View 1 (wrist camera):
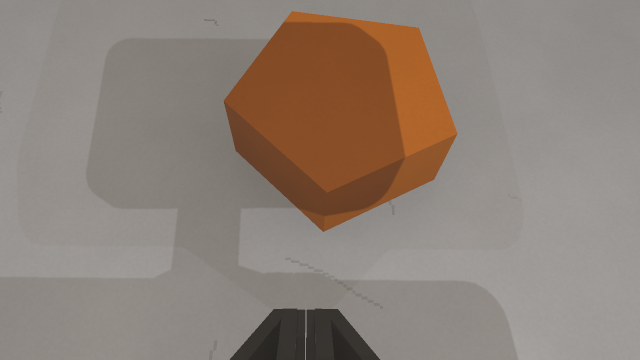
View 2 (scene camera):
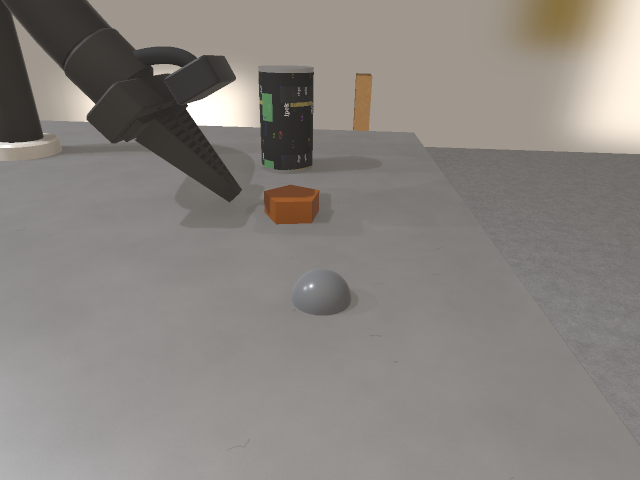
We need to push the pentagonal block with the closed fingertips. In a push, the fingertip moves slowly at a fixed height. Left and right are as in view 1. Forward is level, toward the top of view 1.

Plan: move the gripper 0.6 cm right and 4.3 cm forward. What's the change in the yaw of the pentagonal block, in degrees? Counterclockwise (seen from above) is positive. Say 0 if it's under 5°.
0

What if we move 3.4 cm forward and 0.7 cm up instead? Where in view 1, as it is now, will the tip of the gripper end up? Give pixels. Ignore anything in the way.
(308, 167)

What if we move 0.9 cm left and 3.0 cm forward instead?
(267, 196)
